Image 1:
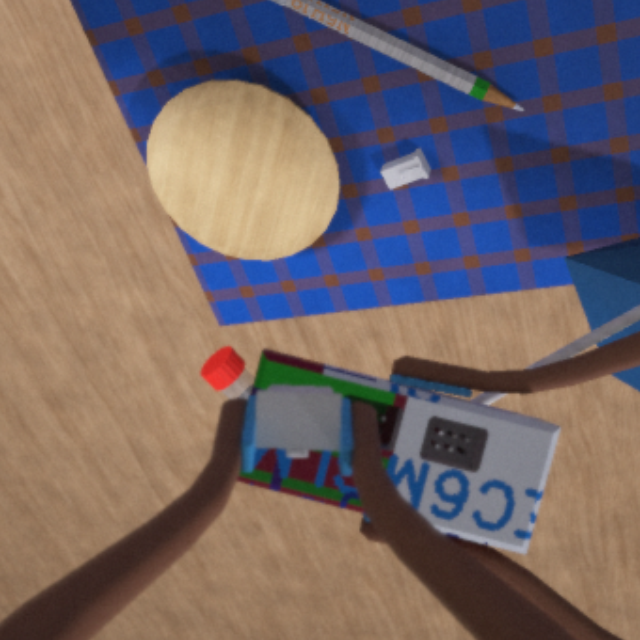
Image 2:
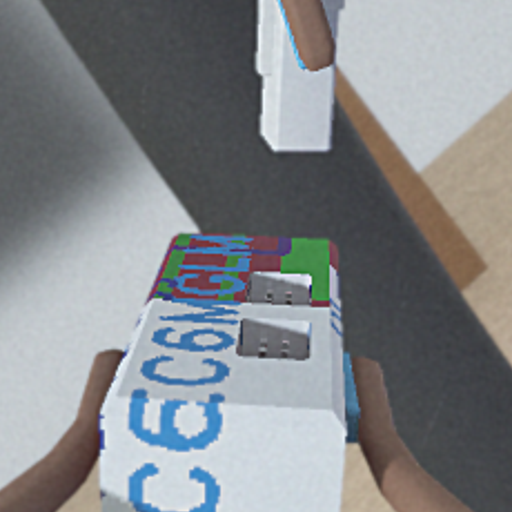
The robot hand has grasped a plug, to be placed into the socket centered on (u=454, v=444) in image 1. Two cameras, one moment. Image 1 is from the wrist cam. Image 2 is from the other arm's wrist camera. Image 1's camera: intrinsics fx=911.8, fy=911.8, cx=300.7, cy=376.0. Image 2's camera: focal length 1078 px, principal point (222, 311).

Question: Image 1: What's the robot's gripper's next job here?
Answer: Turn the plug 12° clockwise, as seen from its tail end. Shift the plug 27.7 mm right and 7.9 mm down in the image. Then push it straight in.
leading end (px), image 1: (300, 408)
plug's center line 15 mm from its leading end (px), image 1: (298, 417)
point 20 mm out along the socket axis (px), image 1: (474, 460)
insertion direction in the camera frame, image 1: [0.00, -0.06, 1.00]
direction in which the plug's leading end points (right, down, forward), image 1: [0.01, -0.05, 1.00]
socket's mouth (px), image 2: (274, 338)
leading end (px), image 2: (294, 142)
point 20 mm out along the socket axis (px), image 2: (283, 165)
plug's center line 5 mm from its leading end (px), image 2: (296, 104)
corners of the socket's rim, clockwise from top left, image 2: (241, 317), (310, 321), (310, 360), (234, 356)
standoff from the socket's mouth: 15.7 mm
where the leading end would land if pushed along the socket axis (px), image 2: (288, 255)
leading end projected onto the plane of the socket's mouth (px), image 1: (300, 400)
